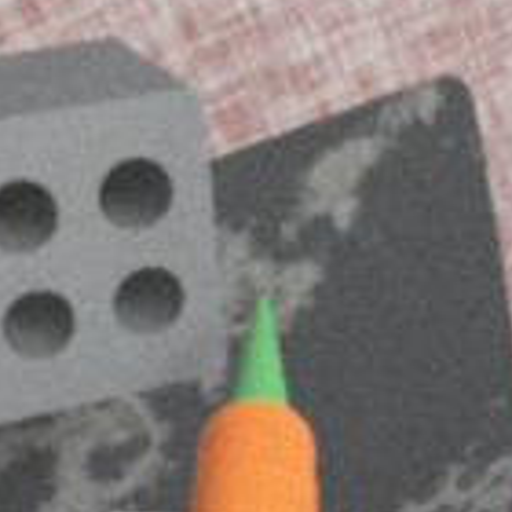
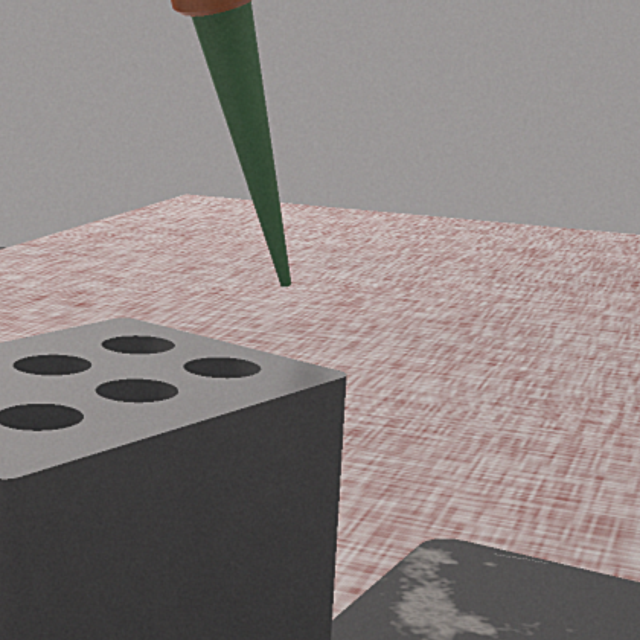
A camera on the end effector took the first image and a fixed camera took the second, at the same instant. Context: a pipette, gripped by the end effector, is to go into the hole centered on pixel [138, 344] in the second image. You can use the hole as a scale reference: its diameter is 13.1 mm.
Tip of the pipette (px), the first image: (263, 299)
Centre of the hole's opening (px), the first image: (135, 194)
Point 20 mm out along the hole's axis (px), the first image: (165, 229)
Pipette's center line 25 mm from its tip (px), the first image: (260, 361)
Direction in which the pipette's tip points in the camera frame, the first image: [0.02, -0.47, 0.88]
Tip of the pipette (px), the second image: (286, 284)
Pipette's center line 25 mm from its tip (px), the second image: (255, 152)
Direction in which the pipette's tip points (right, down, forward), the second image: [0.24, 0.85, 0.47]
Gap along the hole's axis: 12 mm
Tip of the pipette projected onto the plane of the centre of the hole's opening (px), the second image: (283, 348)
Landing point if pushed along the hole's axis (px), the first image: (242, 276)
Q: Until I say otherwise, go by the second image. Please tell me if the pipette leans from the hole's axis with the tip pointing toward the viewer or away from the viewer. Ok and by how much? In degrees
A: 14 degrees away
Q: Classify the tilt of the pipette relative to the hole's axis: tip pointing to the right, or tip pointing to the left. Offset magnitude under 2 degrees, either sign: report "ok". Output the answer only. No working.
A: Right
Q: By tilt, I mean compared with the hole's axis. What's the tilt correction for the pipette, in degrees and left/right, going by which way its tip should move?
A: 15° left
